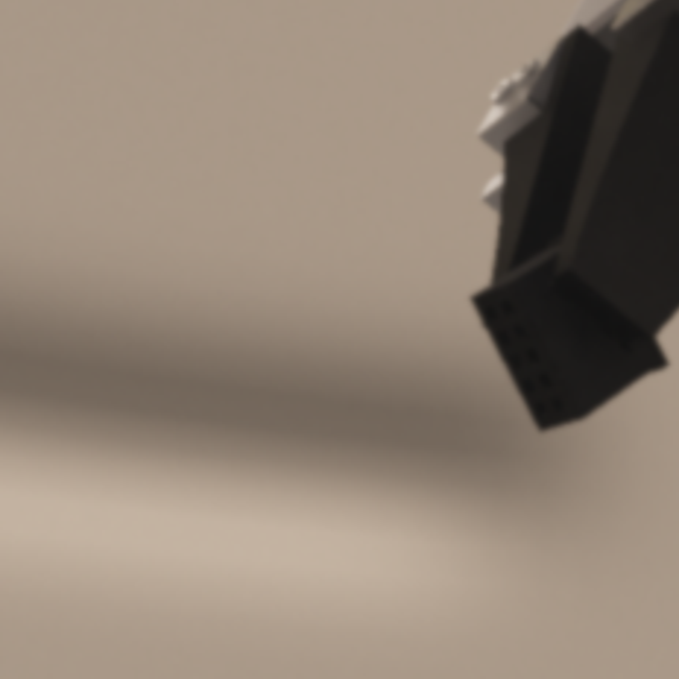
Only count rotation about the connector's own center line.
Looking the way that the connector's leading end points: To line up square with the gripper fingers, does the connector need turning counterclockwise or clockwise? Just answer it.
clockwise
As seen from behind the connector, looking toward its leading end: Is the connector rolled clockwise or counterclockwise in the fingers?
counterclockwise
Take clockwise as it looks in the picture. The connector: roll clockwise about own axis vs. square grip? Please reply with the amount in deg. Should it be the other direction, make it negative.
8
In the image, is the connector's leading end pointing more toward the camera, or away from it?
toward
